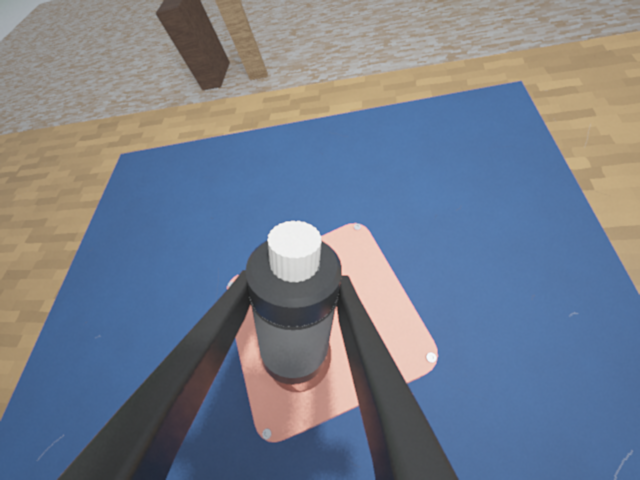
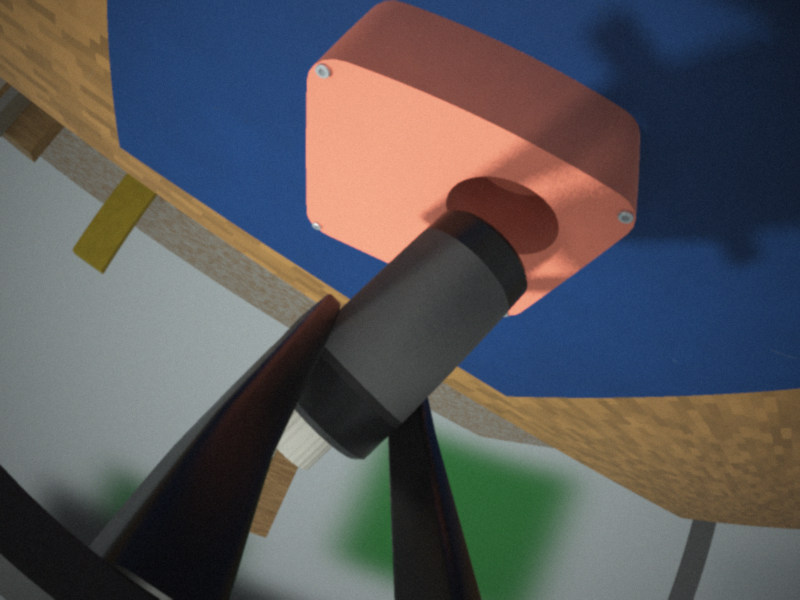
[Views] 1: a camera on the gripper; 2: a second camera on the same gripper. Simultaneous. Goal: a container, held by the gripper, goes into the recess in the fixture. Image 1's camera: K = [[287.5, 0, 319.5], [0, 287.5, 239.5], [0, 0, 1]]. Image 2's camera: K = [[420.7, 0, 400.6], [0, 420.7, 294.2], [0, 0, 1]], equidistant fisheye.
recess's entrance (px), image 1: (298, 354)
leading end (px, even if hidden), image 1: (294, 351)
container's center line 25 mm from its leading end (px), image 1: (294, 327)
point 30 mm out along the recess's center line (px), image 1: (281, 347)
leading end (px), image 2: (486, 250)
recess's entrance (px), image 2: (501, 219)
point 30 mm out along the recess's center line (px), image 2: (473, 296)
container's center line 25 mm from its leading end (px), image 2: (430, 307)
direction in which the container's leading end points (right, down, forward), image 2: [0.70, -0.68, 0.20]
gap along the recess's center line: 14.1 mm
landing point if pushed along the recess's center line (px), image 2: (498, 216)
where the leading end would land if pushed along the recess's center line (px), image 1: (301, 354)
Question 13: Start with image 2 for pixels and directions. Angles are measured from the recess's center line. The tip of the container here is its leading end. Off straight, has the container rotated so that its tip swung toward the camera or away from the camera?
Toward the camera
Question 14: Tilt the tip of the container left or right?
Left
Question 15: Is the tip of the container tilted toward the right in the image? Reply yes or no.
yes
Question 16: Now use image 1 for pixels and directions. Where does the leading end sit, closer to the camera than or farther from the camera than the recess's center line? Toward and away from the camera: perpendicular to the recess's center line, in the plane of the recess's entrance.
closer
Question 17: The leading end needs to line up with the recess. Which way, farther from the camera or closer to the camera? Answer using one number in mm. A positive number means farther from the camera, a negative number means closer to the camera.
1.3
